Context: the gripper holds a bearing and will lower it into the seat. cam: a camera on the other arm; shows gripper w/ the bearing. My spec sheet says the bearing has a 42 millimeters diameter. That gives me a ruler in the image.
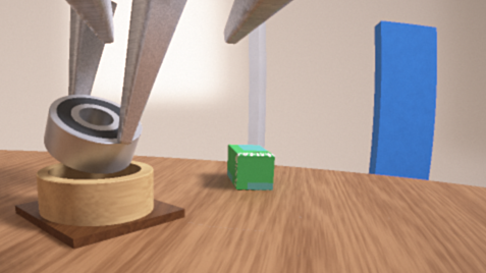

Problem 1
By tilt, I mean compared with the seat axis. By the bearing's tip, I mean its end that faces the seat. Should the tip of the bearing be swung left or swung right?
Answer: It should be swung right.
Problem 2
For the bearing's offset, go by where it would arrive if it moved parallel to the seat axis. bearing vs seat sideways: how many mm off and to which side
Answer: 2.2 mm, left
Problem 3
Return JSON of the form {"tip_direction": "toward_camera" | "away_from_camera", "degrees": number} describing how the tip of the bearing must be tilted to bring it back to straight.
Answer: {"tip_direction": "toward_camera", "degrees": 25}
